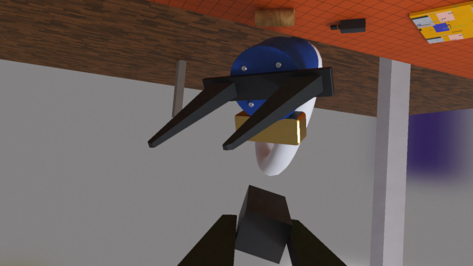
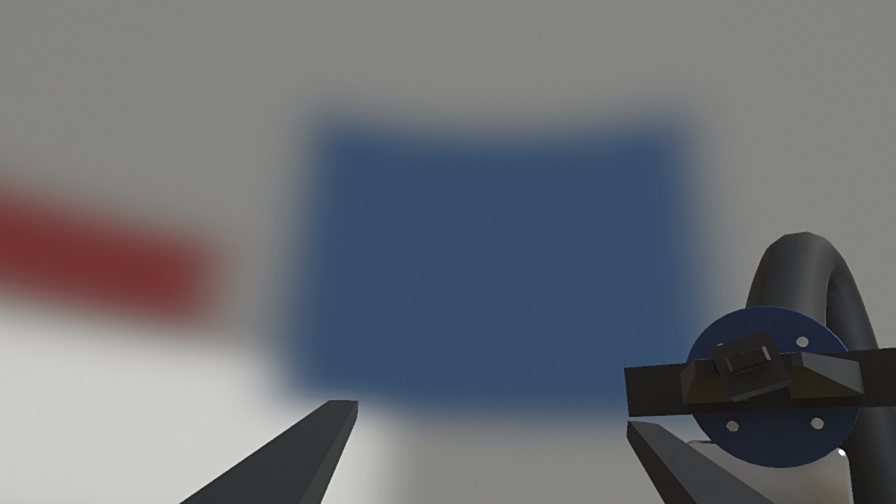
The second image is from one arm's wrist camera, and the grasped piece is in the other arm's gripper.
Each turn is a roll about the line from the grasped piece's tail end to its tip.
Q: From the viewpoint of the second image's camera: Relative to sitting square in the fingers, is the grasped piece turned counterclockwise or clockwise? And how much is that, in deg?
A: 14 deg counterclockwise

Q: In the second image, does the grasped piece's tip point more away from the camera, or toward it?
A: toward
